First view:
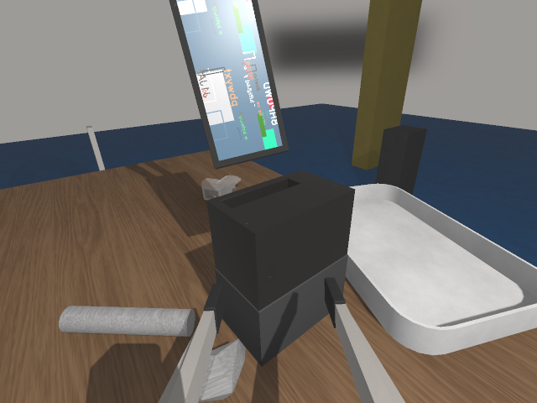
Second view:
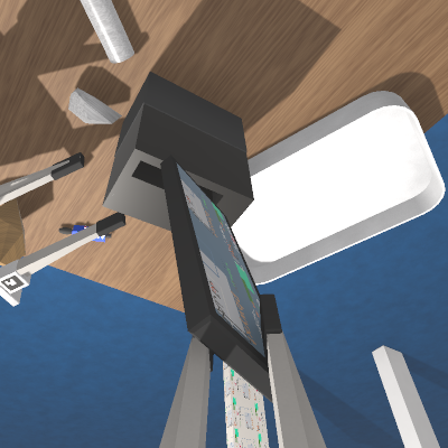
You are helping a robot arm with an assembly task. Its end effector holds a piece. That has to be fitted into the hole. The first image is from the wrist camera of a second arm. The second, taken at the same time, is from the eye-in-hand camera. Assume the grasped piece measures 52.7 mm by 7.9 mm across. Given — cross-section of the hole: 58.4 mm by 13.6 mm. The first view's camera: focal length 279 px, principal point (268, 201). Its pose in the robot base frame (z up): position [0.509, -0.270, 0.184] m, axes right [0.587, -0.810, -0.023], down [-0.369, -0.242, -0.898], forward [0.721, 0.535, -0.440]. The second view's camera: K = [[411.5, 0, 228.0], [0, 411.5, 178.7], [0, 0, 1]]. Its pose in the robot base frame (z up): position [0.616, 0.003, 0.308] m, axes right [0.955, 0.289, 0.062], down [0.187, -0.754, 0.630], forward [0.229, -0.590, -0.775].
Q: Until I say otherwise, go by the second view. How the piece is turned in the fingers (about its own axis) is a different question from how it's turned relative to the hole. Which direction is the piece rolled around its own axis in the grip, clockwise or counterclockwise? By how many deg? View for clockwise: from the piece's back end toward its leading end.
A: 33° counterclockwise
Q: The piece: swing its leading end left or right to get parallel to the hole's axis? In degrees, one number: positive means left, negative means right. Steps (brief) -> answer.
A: Leading end at (194, 190)
50 mm back along its center line: (208, 233)
If it were straight, that would be at (194, 256)
The difference has a component of 13.0 px right
At about 2.06 px/mm, that's 13.0 / 2.06 = 6.3 mm
Its back end leans asin(6.3 / 50) = 7° that way, so its leading end points left
Answer: -7
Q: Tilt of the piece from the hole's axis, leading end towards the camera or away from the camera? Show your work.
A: Leading end at (194, 190)
50 mm back along its center line: (208, 233)
If it were straight, that would be at (194, 256)
The difference has a component of 19.3 px towards the camera
At about 1.4 px/mm, that's 19.3 / 1.4 = 13.8 mm
Its back end leans asin(13.8 / 50) = 16° that way, so its leading end points away from the camera
Answer: away
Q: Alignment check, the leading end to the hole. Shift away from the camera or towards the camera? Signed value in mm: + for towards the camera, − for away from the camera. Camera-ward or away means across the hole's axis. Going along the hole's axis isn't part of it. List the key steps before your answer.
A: The second view: leading end at (194, 190), hole at (178, 186)
The first view: leading end at (252, 160), hole at (263, 191)
Let g be the gap along the axis, d the offset away from the second view's camera, and s the offset to the right in the second view
s ≈ 9.5 mm
In the second view it looks 2.1 mm out along the axis: 0.64 g + 0.77 d - 0.02 s = 2.1
In the first view it looks 22.1 mm out along the axis: 0.91 g - 0.18 d + 0.37 s = 22.1
Solving: g = 18.0 mm, d = -12.0 mm
Answer: -12.0
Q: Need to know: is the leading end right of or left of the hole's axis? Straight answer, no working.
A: right
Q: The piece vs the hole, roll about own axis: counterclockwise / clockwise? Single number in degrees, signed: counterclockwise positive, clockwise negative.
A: -24
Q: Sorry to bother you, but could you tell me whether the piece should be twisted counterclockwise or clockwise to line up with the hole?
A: Counterclockwise
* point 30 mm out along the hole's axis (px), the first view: (261, 148)
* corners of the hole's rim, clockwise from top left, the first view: (220, 200), (287, 178), (300, 183), (232, 208)
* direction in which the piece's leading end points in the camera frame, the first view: [0.22, 0.95, 0.21]
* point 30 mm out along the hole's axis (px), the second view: (177, 219)
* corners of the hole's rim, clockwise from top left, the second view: (140, 160), (223, 195), (213, 209), (131, 176)
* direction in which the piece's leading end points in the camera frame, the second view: [-0.21, -0.39, 0.90]
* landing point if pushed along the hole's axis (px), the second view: (194, 171)
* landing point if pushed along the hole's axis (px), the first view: (253, 184)
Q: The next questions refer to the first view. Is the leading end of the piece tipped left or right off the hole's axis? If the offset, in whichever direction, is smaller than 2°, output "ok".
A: right
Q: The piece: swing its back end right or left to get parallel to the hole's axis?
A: right
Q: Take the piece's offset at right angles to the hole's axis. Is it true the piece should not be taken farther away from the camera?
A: Yes
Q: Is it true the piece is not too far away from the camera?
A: No
